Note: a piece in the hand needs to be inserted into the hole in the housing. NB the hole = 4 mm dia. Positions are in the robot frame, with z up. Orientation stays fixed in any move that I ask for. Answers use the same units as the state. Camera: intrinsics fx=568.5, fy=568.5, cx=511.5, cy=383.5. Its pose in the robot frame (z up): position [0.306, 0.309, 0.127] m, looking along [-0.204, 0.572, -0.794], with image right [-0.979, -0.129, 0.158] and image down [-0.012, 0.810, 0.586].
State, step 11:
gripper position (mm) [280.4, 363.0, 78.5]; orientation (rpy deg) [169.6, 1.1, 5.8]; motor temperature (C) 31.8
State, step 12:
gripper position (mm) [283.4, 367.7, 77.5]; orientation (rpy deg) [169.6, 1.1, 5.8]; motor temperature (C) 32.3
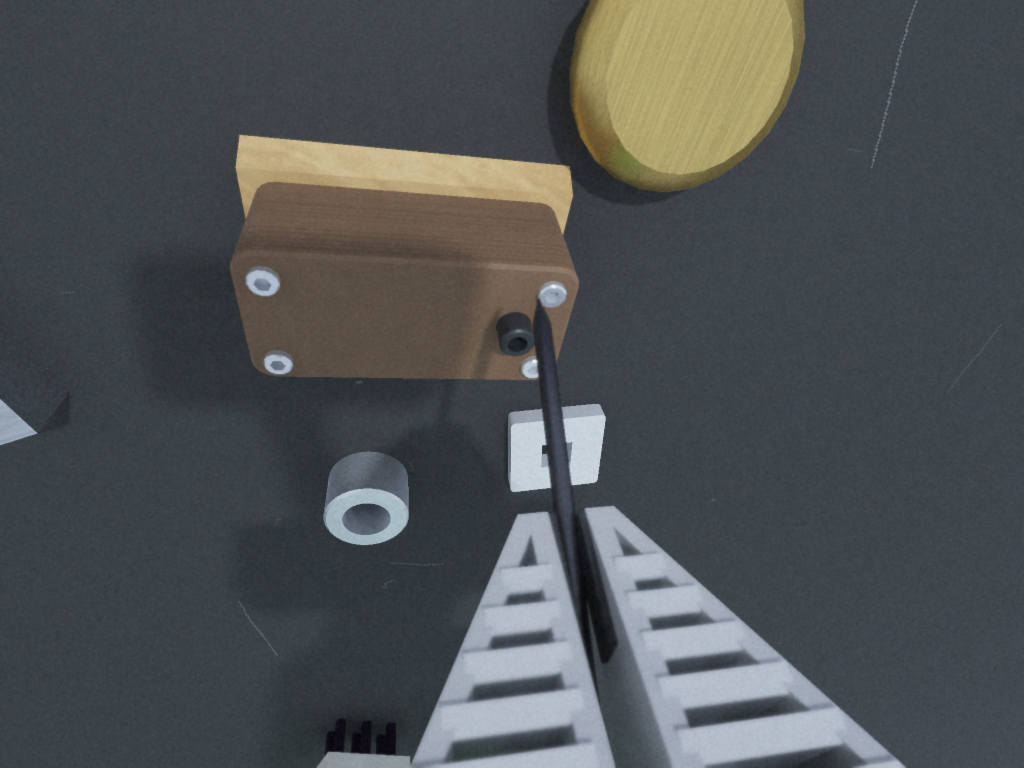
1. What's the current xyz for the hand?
[283.4, 367.7, 77.5]

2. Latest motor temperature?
32.3 C

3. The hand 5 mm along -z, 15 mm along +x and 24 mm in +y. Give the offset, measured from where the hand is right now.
[15.0, 24.0, -5.0]

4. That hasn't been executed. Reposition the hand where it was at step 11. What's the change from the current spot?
[-3.0, -4.7, 1.0]
